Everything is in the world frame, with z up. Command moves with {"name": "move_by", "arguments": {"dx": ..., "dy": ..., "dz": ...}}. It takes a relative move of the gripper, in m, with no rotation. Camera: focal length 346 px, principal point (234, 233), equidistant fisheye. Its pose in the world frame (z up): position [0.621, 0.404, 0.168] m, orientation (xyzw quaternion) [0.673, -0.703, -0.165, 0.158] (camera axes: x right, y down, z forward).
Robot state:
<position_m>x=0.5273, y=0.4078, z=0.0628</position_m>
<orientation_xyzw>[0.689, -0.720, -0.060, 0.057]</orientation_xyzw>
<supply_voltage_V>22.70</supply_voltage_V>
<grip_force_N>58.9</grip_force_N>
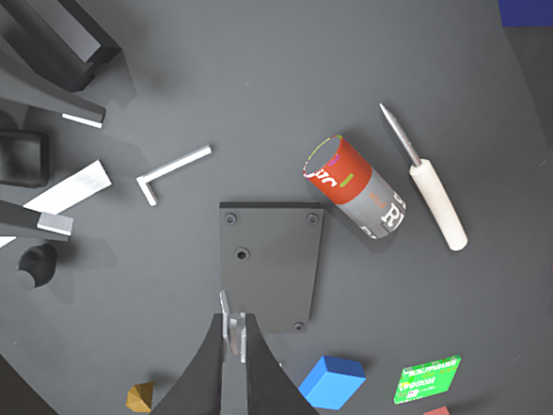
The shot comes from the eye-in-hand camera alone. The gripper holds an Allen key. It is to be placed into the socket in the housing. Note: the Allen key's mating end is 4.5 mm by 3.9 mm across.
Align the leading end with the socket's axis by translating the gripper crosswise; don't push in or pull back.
{"name": "move_by", "arguments": {"dx": 0.0048, "dy": -0.0088, "dz": 0.0000}}
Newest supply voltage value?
22.70 V
